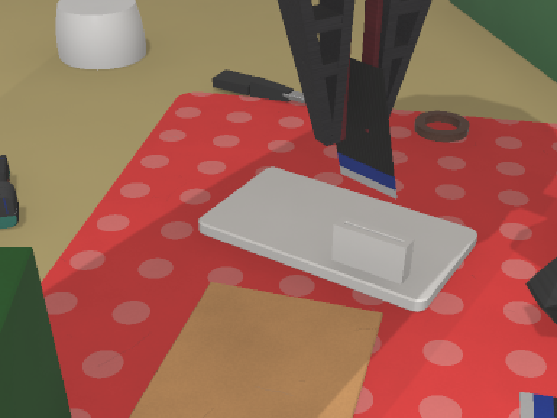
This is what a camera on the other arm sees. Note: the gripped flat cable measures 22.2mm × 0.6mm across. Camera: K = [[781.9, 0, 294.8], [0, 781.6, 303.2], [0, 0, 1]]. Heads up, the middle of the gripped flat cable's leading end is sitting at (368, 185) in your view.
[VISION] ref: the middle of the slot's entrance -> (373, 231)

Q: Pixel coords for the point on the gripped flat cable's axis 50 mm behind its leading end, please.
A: (350, 62)
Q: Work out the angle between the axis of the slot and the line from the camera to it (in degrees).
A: 57.4°
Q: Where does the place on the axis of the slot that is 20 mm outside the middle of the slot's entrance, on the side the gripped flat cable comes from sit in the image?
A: (378, 181)
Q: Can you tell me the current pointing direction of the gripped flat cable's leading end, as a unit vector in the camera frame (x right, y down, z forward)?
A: [0.17, 0.55, 0.81]
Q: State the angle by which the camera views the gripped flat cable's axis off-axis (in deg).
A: 42.6°
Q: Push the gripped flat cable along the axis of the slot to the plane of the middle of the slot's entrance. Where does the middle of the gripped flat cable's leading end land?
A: (363, 242)
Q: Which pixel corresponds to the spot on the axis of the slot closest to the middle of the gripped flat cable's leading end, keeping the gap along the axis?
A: (378, 175)
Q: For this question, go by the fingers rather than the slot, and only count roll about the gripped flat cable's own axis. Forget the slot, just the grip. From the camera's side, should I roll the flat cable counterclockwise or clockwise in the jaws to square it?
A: clockwise
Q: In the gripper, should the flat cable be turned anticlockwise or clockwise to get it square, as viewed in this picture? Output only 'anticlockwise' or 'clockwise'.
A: clockwise
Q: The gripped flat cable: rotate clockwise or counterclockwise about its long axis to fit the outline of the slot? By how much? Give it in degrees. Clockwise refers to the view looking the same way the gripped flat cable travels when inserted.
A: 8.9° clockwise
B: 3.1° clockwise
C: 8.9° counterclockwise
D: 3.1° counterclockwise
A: C
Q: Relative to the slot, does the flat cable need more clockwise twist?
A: No.
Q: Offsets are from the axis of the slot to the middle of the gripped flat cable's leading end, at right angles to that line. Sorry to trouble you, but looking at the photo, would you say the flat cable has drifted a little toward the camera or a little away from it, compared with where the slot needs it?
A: toward
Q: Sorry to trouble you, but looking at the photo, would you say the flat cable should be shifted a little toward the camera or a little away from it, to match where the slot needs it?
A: away
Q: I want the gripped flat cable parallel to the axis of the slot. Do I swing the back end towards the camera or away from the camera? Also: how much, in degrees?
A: Away, 18.8°
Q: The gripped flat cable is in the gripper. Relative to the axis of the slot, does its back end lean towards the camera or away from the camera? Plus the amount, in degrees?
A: Towards, 18.8°
